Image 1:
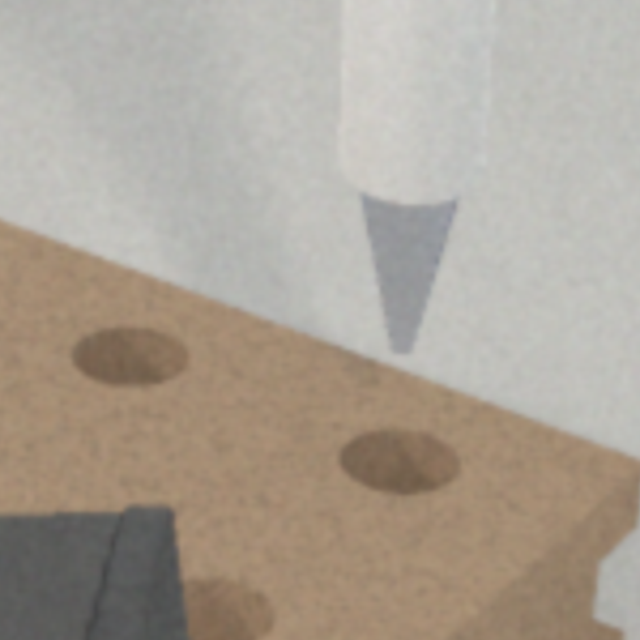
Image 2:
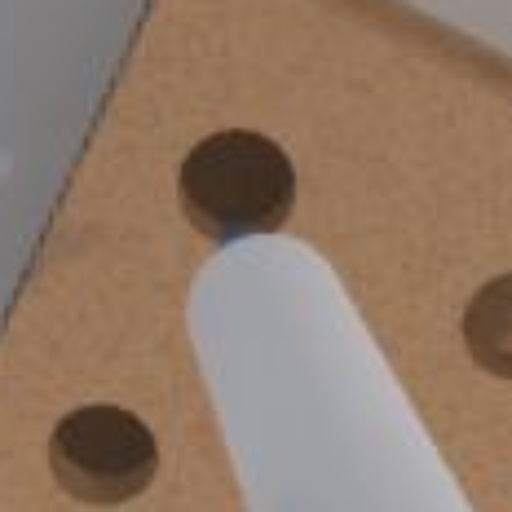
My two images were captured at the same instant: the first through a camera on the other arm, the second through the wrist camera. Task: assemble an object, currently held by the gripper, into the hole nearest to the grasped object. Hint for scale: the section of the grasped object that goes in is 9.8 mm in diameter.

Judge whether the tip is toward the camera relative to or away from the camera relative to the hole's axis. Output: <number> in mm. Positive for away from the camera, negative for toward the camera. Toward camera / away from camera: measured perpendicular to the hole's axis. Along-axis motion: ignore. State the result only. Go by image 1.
+0.6

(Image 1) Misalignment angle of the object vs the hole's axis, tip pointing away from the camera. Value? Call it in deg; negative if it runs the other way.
+8

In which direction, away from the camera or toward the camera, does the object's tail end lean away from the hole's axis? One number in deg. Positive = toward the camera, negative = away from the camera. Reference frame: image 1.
+8
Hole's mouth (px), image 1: (400, 461)
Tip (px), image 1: (401, 348)
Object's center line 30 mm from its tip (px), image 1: (415, 79)
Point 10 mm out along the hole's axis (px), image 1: (406, 371)
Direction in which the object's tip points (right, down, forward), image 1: [-0.07, 0.73, 0.68]
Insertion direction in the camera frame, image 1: [-0.08, 0.82, 0.57]
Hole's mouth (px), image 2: (236, 188)
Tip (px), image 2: (229, 231)
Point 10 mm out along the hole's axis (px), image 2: (235, 218)
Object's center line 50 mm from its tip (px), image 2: (327, 451)
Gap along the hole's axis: 12.1 mm
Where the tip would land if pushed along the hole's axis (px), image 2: (230, 194)
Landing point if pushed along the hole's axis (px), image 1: (394, 457)
